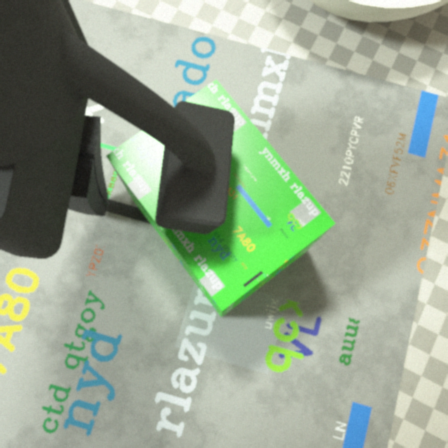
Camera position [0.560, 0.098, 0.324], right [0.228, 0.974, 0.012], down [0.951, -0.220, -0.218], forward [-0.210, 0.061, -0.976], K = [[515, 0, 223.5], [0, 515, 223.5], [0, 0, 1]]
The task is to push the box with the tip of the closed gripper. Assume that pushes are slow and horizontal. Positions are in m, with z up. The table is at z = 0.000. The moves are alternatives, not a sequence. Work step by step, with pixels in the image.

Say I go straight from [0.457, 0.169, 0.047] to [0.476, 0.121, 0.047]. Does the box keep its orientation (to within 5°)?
Center of mass: [219, 208]
Path: [297, 131] to [223, 181]
Looking along the push, its line passes 0.009 m right of the center of mass.
Pushing on the right turns it counterclockwise.
Answer: No

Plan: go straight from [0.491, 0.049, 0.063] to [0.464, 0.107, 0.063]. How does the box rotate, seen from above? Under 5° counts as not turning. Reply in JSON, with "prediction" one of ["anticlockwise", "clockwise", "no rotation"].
Center of mass: [219, 208]
Path: [95, 228] to [194, 157]
Looking along the push, its line passes 0.026 m left of the center of mass.
Pushing on the left turns it clockwise.
Answer: {"prediction": "clockwise"}
